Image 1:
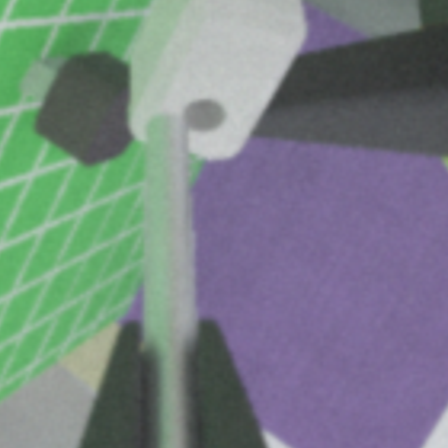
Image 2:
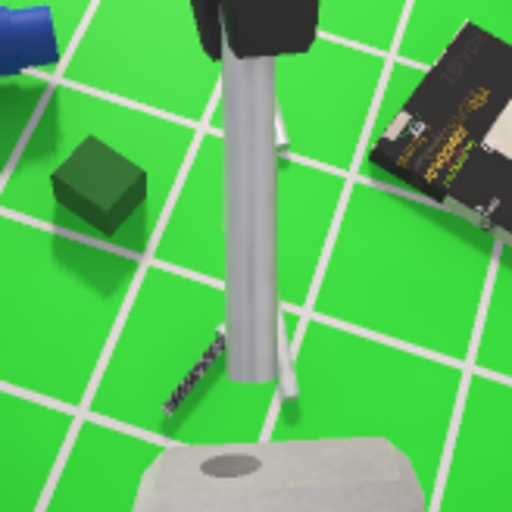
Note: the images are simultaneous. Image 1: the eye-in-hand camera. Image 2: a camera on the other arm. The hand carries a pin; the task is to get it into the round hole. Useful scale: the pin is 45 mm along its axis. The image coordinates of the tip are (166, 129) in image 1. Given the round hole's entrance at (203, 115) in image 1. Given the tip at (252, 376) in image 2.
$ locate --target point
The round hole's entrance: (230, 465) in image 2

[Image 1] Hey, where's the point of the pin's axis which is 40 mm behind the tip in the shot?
(171, 429)

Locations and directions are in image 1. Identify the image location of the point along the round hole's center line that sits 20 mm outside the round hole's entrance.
(212, 237)

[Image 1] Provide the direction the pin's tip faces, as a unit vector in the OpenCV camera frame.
[-0.03, -0.59, 0.81]

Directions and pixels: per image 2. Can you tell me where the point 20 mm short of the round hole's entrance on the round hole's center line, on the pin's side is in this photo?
(218, 258)

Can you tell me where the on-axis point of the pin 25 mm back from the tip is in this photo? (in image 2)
(249, 122)

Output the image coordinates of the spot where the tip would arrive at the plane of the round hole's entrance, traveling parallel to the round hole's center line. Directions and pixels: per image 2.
(255, 441)

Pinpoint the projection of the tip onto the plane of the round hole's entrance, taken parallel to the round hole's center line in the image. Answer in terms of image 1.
(165, 91)

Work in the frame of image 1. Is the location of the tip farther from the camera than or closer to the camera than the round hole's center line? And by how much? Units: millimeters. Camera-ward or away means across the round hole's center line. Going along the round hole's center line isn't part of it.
Closer, 4.6 mm

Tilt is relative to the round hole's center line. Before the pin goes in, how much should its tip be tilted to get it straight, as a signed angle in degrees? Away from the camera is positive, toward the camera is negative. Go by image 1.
-2.6°

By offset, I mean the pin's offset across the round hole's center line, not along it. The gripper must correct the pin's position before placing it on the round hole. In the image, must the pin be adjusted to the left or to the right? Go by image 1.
To the right

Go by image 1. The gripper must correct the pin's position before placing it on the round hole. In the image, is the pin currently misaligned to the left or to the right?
To the left
